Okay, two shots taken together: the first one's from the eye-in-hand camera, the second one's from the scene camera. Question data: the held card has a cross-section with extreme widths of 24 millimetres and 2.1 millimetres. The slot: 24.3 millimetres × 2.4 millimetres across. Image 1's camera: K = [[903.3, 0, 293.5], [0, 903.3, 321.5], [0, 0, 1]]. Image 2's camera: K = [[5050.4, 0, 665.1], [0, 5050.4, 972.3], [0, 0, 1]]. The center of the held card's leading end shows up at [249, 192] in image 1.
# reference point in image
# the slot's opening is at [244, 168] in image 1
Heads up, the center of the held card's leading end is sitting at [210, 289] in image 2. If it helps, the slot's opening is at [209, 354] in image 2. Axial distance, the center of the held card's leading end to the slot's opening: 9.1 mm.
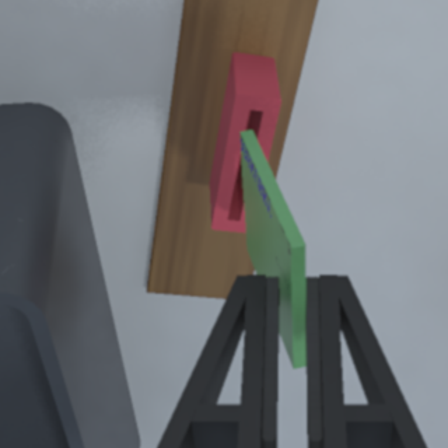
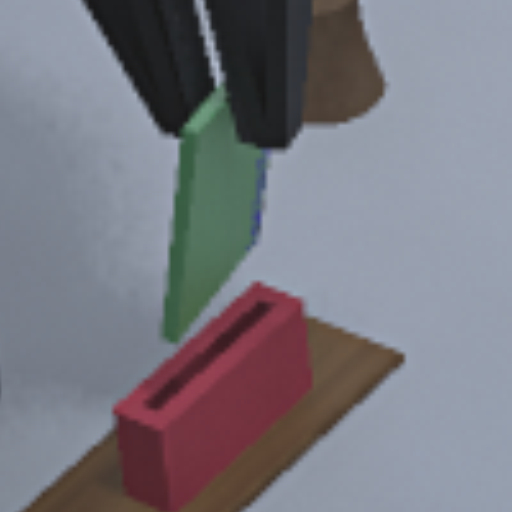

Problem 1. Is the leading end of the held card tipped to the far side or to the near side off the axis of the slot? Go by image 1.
Far side

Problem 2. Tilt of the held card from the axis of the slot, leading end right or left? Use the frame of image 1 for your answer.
Left

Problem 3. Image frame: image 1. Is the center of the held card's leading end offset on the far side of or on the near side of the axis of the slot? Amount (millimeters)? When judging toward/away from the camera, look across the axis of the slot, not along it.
Near side, 1.6 mm

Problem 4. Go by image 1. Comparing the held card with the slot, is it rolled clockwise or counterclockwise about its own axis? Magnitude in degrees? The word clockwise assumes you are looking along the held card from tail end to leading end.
Counterclockwise, 12 degrees

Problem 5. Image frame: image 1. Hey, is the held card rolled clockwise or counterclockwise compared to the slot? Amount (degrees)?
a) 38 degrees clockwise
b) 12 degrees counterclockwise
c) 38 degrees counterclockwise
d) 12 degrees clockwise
b
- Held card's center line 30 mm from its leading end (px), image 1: [295, 302]
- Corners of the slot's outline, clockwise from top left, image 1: [249, 109], [263, 111], [240, 221], [227, 220]
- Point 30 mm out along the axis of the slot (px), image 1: [255, 282]
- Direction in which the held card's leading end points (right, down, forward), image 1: [-0.26, -0.65, 0.72]
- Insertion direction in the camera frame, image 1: [-0.09, -0.72, 0.69]
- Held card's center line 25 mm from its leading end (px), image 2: [228, 126]
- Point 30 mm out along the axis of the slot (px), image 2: [184, 159]
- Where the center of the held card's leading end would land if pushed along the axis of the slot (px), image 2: [217, 347]
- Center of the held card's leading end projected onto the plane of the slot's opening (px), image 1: [246, 160]
